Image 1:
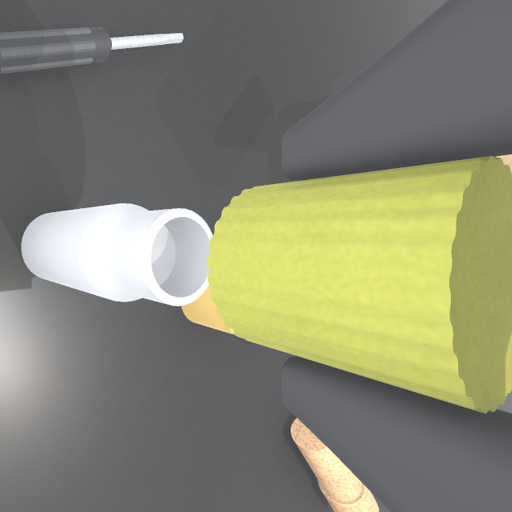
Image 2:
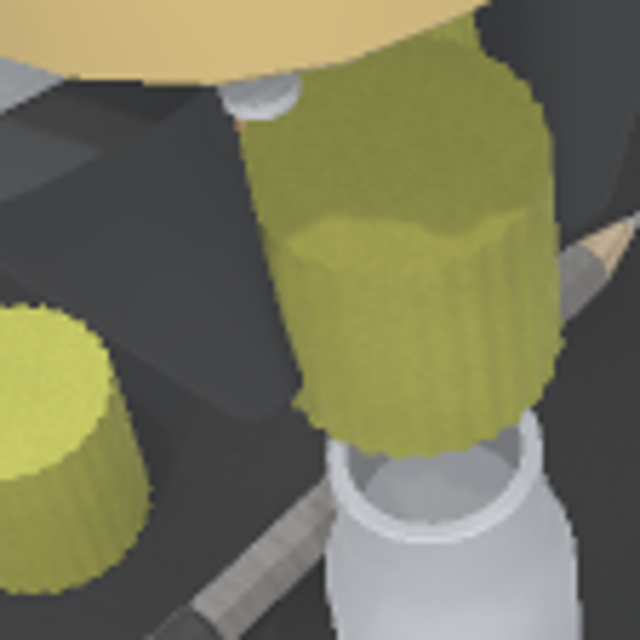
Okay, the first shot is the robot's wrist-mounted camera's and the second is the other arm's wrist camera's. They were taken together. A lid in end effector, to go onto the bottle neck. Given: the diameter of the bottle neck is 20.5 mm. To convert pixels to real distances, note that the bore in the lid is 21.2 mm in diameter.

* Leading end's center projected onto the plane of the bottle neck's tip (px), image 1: (183, 257)
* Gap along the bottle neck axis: 18.4 mm
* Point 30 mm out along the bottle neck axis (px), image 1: (337, 270)

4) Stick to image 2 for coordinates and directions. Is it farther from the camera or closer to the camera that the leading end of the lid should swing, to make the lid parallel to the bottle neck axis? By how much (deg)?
0°
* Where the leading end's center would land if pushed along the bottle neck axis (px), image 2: (436, 450)
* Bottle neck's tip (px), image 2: (434, 448)
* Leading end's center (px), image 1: (262, 263)
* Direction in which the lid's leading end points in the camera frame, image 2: [-0.02, 0.60, 0.80]
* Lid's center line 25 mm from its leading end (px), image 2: (394, 161)
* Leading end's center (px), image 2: (420, 338)
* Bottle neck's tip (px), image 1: (182, 257)
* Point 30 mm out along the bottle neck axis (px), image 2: (407, 259)
